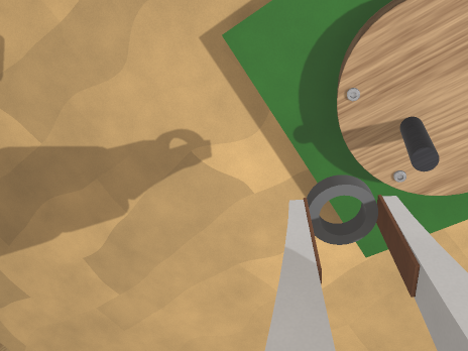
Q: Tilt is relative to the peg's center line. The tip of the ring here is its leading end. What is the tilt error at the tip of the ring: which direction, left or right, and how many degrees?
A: Left, 11°
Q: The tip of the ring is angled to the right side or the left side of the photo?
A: It is angled to the left side.
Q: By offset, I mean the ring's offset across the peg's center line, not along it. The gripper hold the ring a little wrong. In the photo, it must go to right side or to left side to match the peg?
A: Right side
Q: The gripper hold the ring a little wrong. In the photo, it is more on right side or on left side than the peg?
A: Left side
